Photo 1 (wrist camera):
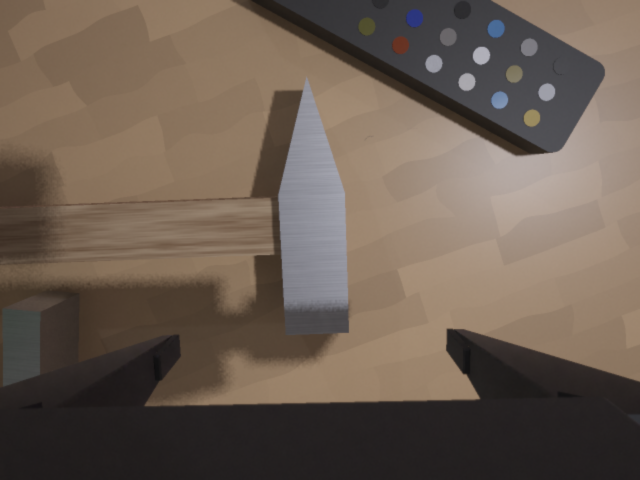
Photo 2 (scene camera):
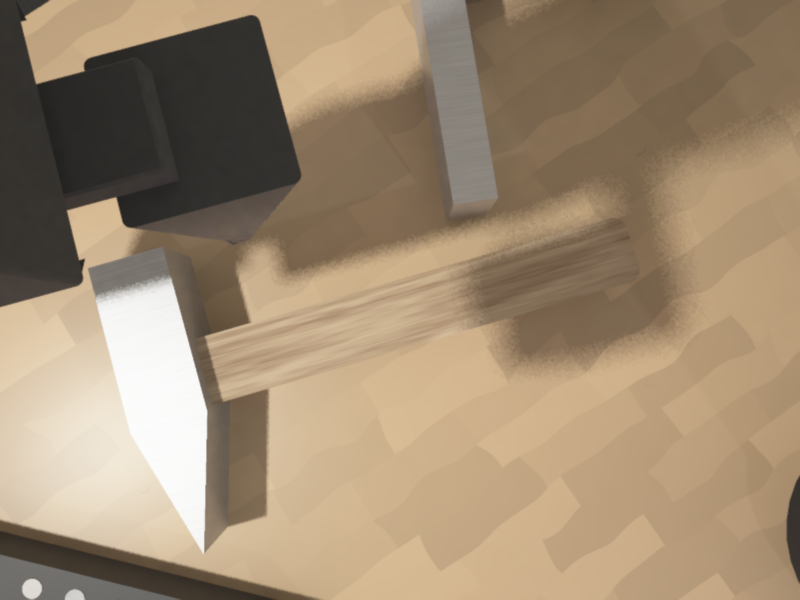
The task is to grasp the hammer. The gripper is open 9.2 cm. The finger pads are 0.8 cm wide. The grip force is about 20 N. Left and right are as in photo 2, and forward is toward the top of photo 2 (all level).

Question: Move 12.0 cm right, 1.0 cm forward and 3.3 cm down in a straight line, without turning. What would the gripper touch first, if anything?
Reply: Nothing
